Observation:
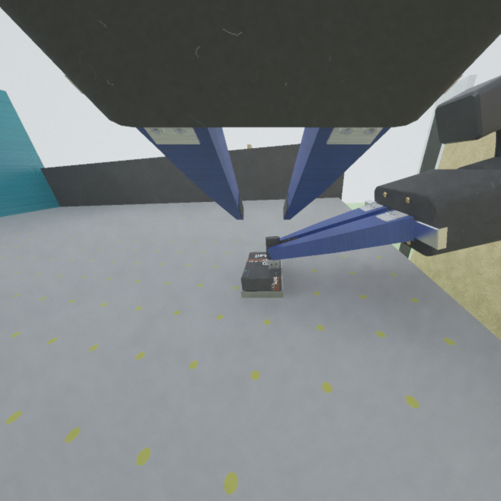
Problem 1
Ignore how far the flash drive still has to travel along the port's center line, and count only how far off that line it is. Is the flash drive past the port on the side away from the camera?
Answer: No
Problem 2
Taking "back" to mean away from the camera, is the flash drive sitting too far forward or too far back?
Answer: too far forward
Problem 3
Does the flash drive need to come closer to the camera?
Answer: No.
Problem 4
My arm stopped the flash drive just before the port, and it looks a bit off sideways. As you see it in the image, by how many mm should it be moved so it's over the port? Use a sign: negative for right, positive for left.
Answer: +5.5 mm
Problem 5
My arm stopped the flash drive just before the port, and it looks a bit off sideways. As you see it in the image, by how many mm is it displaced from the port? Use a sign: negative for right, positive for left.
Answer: -5.5 mm
